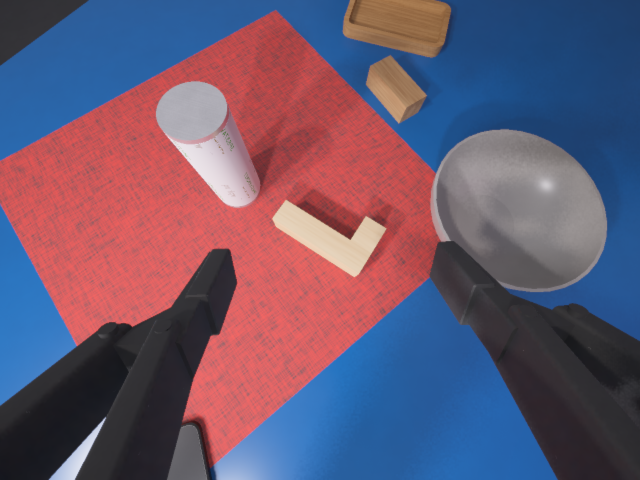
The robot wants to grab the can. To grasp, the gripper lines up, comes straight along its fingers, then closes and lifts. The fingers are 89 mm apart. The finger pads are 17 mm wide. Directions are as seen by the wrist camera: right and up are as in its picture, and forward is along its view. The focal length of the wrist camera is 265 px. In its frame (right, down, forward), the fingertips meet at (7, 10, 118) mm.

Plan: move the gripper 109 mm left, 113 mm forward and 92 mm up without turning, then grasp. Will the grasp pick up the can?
Yes

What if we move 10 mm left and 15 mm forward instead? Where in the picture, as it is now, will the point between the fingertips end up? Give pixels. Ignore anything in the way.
(313, 260)

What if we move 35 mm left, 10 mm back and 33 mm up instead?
(250, 184)

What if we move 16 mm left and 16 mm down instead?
(298, 297)

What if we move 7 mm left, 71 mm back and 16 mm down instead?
(319, 387)
